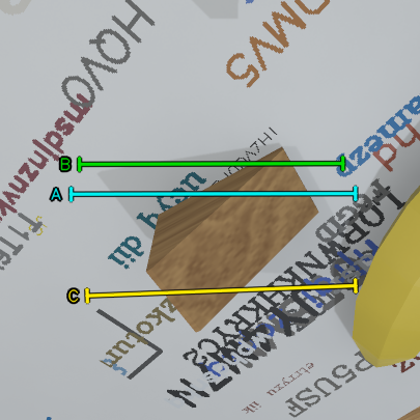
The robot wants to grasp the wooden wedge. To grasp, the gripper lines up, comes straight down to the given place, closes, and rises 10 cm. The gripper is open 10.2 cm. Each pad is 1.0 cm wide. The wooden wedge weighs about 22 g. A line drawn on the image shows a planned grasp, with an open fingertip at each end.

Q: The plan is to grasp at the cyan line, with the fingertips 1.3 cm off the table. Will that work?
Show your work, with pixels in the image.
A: Open fingertips: (71, 194) and (355, 193)
Way in: clear.
The fingers overlap it by 1.3 cm from their tips.
They meet a corner or a slope.
That's too steep for friction to hold.
Answer: No
